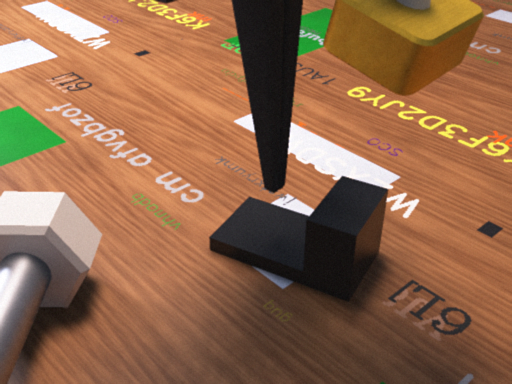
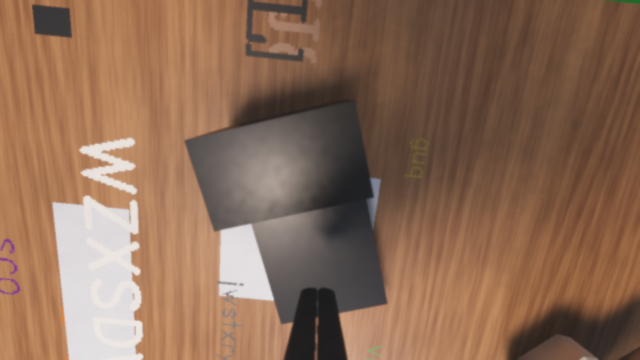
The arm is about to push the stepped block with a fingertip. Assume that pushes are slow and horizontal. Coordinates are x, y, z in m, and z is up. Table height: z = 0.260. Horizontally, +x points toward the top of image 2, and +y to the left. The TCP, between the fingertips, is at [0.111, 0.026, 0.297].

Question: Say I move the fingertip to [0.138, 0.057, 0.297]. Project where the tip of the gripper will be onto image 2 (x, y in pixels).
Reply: [208, 212]

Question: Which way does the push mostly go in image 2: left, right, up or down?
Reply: left

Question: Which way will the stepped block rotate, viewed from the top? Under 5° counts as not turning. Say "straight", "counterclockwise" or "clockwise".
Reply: clockwise

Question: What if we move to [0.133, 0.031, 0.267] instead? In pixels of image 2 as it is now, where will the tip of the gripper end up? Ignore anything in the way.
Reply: [305, 197]

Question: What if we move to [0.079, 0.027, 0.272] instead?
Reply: [314, 329]
